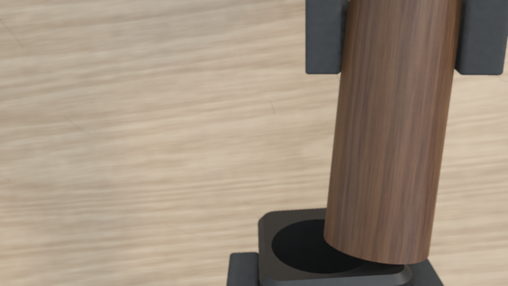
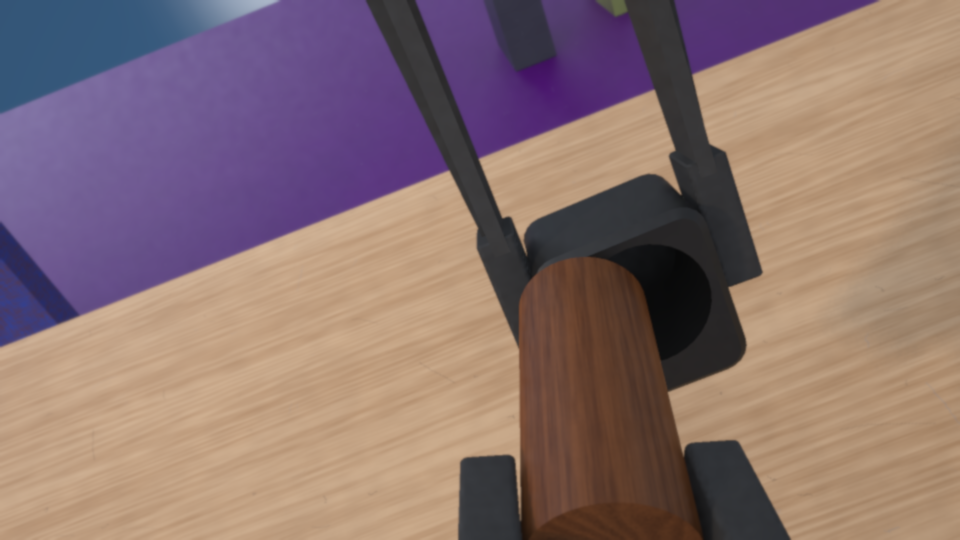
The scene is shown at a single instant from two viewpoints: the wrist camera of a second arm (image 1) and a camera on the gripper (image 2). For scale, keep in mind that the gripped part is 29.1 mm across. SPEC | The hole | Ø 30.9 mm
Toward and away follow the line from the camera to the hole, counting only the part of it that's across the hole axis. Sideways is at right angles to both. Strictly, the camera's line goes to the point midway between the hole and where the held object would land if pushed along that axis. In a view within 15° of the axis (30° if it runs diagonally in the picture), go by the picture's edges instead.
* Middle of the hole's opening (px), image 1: (321, 243)
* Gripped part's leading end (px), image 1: (374, 242)
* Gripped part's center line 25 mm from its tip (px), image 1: (384, 157)
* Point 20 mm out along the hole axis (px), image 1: (320, 183)
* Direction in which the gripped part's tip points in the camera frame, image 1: [-0.08, 0.99, 0.12]
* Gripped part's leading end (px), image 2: (581, 309)
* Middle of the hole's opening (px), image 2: (646, 305)
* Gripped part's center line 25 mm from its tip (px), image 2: (591, 383)
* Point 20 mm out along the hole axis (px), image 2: (668, 344)
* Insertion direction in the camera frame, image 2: [-0.03, -0.36, 0.93]
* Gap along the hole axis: 3 mm
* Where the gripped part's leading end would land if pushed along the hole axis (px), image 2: (579, 303)
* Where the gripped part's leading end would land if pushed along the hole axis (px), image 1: (374, 253)
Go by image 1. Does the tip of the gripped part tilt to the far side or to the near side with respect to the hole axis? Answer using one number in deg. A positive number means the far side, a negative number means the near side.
-12
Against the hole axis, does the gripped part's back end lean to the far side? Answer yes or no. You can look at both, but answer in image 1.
Yes
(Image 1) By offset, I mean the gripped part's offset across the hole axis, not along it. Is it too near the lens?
Yes
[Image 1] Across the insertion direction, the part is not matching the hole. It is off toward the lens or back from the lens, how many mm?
Toward the lens, 4 mm.
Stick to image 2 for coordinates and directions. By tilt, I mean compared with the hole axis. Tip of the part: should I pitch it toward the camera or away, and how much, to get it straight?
Away, 10°
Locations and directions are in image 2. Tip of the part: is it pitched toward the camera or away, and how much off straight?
Toward, 10°
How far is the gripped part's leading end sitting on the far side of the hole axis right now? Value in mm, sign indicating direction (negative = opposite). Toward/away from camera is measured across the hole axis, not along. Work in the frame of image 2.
-8
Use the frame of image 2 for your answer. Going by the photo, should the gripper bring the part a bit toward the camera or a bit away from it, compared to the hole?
A bit away from the camera, 8 mm.
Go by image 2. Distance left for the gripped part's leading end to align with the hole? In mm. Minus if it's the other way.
-14
